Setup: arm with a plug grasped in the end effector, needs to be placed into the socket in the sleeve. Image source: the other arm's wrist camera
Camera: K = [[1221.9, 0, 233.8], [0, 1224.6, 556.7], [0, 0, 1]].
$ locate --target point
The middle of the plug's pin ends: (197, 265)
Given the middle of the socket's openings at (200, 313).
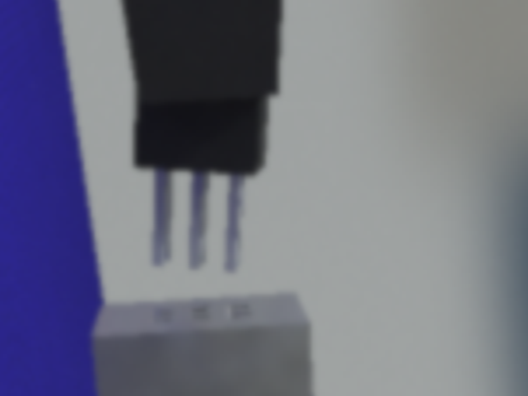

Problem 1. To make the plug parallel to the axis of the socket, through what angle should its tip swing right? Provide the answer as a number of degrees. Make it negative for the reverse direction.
6

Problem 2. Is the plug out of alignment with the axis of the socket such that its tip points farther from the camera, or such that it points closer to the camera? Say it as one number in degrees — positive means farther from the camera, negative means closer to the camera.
1

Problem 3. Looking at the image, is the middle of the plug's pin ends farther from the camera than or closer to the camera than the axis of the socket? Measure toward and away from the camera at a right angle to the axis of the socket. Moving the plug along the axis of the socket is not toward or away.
farther

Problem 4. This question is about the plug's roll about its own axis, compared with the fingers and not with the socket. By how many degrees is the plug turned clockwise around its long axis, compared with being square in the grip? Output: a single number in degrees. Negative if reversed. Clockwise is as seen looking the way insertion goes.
9

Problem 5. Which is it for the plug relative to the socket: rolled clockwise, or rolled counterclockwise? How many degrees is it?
clockwise, 9°

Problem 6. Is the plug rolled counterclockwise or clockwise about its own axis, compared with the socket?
clockwise

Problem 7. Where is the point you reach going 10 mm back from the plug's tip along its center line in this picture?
(201, 158)

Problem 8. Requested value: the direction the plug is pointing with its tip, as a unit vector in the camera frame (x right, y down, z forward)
[-0.05, 0.92, 0.39]

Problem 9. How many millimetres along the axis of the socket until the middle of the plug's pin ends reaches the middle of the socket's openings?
3 mm

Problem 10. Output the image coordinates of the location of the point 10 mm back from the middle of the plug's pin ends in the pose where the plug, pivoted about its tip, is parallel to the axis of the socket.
(190, 158)

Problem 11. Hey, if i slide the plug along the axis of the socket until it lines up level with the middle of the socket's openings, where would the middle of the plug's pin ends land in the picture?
(198, 295)
